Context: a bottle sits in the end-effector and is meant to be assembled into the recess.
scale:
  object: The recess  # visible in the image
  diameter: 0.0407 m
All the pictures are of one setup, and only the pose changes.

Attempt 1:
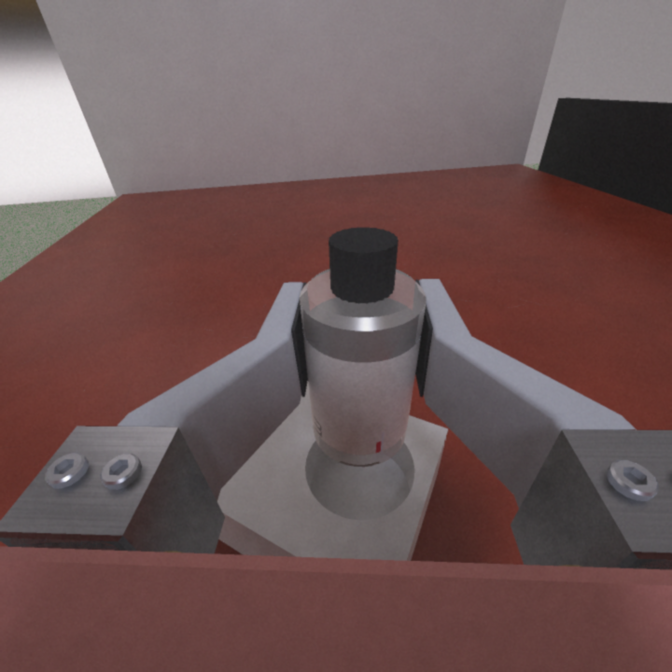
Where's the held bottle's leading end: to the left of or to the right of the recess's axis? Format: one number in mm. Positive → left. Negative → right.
0.0
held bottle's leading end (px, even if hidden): (359, 429)

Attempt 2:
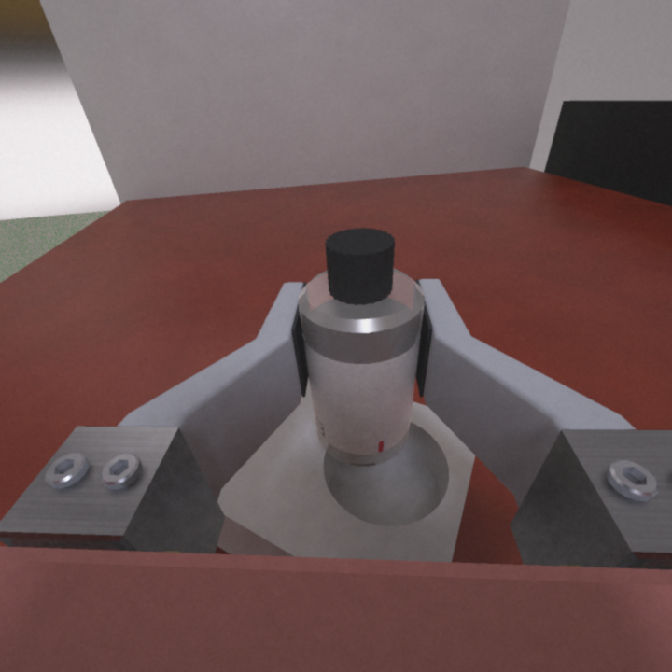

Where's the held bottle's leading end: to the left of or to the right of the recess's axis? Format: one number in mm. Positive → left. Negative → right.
7.6
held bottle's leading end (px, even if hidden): (362, 428)

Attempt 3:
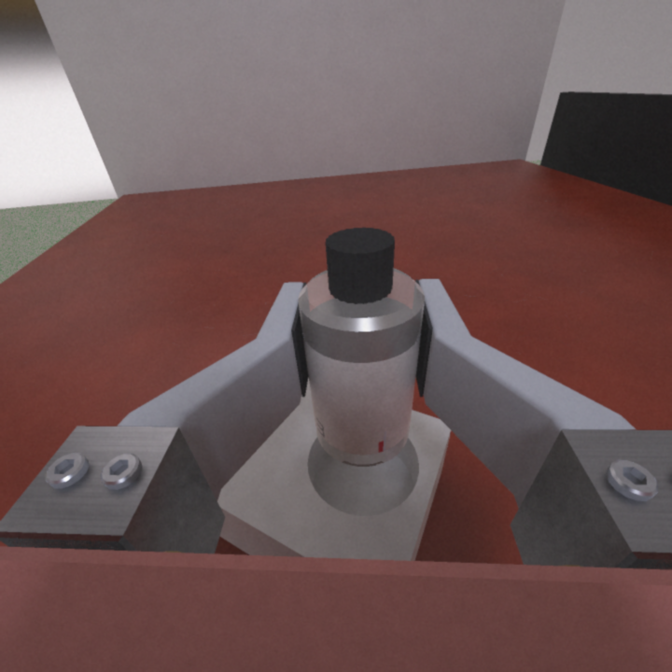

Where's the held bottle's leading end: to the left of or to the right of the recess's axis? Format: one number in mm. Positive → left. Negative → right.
0.0
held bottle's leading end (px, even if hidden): (362, 428)

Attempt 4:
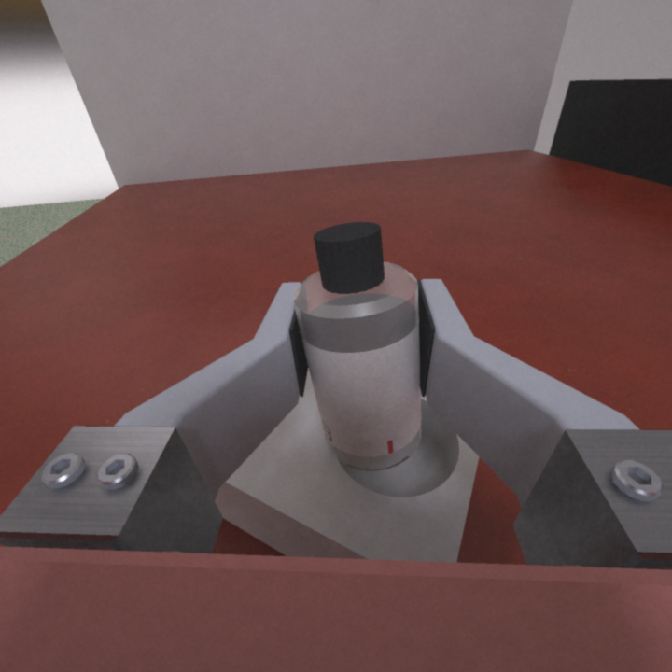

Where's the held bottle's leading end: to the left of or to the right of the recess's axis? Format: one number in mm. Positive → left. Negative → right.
7.0
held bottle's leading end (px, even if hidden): (373, 434)

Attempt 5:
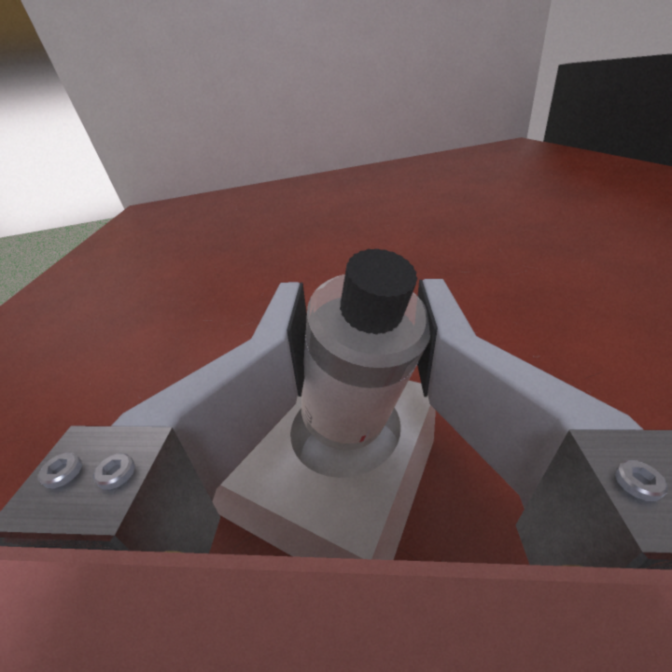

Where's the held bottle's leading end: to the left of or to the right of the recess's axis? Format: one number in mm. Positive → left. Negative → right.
-0.5
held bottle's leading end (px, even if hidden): (343, 410)

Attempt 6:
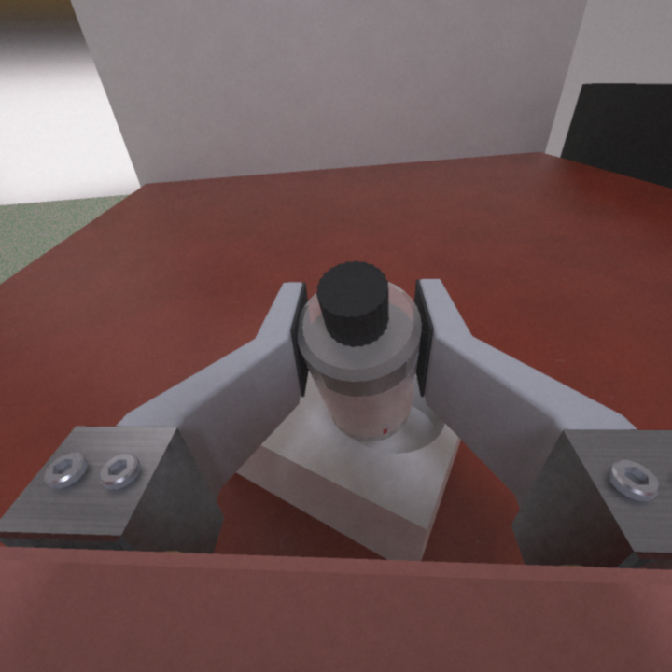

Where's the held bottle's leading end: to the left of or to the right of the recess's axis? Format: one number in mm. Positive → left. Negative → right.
8.3
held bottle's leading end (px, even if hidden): (369, 401)

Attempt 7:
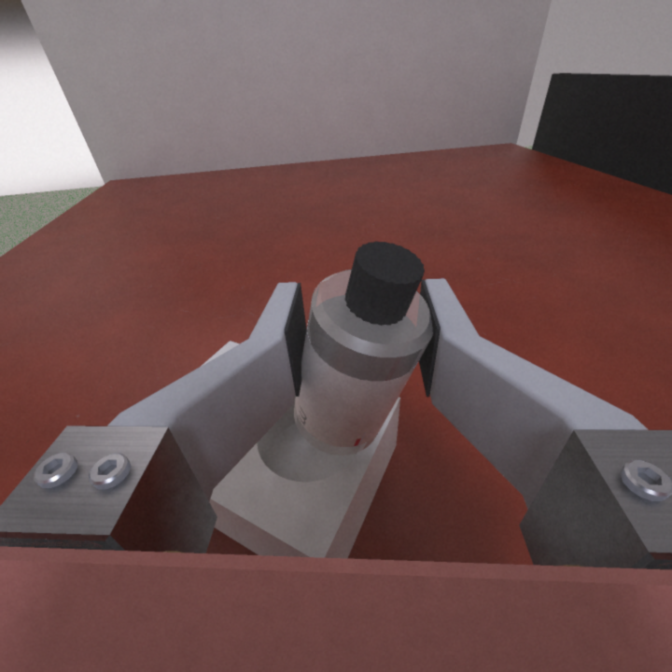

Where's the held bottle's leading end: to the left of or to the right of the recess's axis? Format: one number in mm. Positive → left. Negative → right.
-10.5
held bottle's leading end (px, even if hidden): (336, 415)
